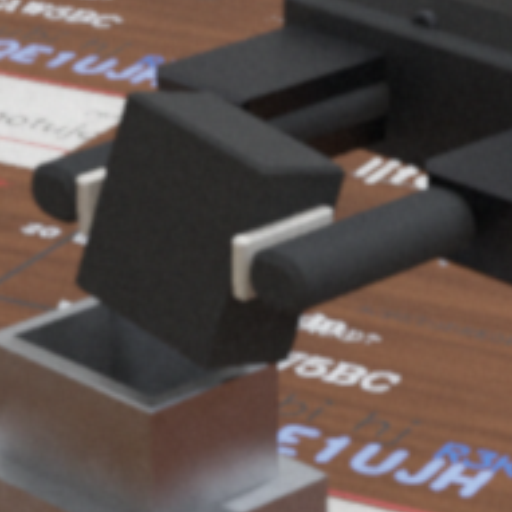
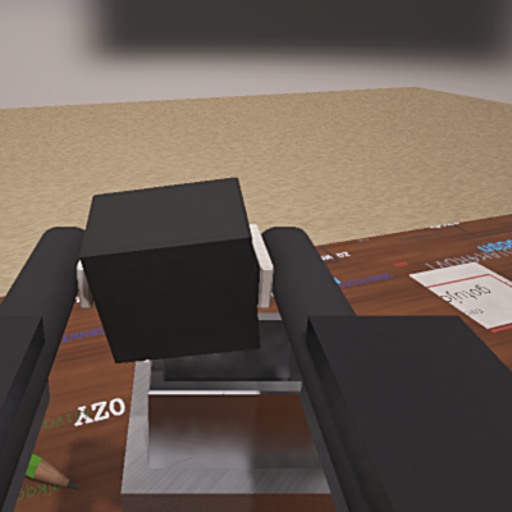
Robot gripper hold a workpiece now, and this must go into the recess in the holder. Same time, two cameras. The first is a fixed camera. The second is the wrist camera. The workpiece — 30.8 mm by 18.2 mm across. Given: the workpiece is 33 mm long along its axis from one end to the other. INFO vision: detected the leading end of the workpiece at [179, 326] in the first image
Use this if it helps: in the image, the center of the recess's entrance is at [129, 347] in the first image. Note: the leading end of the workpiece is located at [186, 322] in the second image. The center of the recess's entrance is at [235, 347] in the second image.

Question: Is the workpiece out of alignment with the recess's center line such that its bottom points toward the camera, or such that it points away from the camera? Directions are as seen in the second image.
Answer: away

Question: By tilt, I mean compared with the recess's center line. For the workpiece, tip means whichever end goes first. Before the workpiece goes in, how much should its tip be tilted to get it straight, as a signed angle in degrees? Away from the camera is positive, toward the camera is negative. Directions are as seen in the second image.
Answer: -16°

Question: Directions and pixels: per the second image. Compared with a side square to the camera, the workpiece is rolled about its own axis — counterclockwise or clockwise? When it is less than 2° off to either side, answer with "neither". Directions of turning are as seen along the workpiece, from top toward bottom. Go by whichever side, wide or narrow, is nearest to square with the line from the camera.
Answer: clockwise

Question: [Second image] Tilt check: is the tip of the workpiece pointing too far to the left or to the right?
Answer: right

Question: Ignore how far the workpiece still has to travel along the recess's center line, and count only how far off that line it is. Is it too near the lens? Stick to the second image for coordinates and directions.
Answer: Yes

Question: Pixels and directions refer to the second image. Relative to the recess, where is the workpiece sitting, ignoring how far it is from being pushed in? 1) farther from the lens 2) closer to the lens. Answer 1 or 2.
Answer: 2

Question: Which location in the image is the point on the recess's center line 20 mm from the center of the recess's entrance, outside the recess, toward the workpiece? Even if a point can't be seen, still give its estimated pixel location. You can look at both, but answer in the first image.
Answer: [125, 228]

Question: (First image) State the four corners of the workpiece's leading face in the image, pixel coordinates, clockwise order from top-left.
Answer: [79, 289], [156, 285], [280, 363], [204, 369]

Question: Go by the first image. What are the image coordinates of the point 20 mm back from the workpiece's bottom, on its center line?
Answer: [214, 206]

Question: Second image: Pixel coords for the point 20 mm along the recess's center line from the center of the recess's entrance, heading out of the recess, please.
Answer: [238, 271]

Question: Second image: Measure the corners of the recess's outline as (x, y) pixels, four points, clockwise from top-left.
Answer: [165, 319], [295, 319], [319, 381], [163, 381]

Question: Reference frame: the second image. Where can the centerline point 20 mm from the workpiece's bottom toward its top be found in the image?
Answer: [173, 259]

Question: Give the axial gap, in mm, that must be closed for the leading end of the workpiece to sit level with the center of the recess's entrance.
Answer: 7 mm

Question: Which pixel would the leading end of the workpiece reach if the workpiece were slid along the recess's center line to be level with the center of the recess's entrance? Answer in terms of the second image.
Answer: [185, 348]

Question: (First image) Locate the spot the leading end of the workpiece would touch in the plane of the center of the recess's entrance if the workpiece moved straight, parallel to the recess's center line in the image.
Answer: [180, 368]

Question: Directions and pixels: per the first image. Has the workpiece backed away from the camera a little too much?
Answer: No

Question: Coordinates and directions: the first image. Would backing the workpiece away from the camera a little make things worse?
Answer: No

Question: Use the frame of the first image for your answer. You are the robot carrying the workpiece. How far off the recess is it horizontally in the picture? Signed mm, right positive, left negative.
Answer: +8 mm

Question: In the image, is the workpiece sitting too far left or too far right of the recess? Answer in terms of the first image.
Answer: Right
